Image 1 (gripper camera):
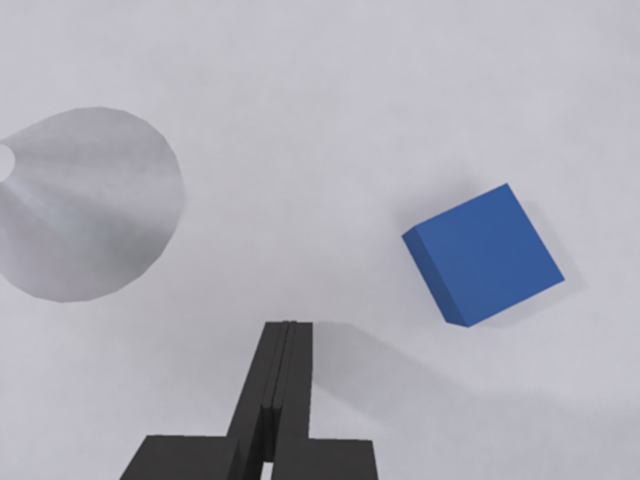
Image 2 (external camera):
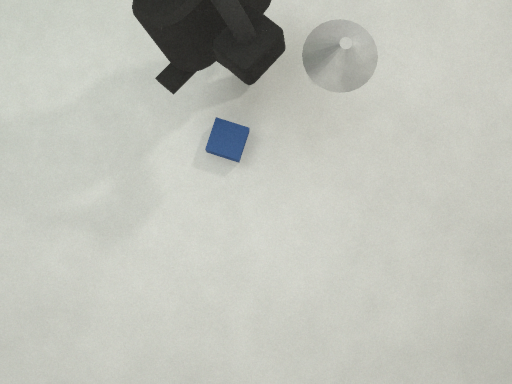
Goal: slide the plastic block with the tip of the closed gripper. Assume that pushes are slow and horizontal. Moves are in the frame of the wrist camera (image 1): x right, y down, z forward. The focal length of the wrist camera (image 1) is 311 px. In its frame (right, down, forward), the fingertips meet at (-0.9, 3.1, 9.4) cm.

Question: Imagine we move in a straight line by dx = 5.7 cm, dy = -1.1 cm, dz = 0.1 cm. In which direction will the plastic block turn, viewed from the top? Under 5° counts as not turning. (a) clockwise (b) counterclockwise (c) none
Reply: b
